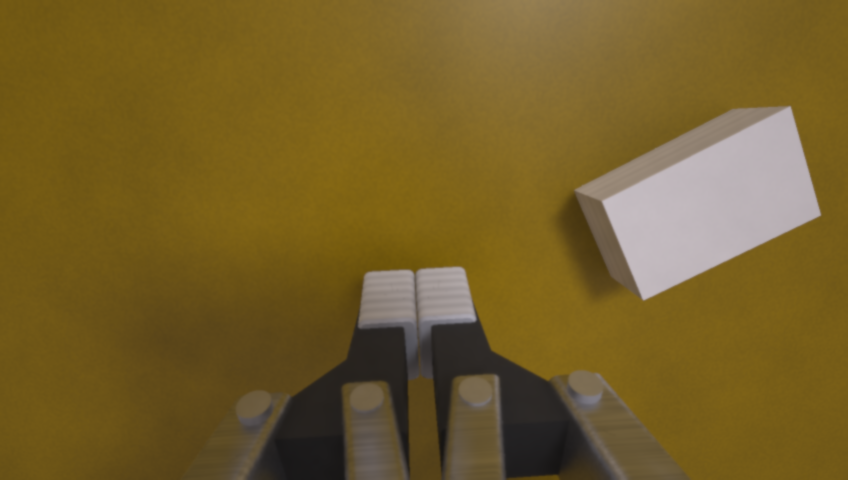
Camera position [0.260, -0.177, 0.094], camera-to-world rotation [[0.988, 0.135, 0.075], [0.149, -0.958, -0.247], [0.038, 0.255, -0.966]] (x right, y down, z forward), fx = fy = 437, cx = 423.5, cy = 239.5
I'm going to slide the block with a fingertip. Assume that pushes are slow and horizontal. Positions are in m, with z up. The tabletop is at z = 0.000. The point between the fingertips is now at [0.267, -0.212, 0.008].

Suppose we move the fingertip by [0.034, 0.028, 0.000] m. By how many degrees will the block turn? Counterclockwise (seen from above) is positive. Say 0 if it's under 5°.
-23

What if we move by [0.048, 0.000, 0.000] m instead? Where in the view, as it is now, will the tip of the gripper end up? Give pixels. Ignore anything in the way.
[631, 325]

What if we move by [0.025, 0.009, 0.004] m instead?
[541, 280]
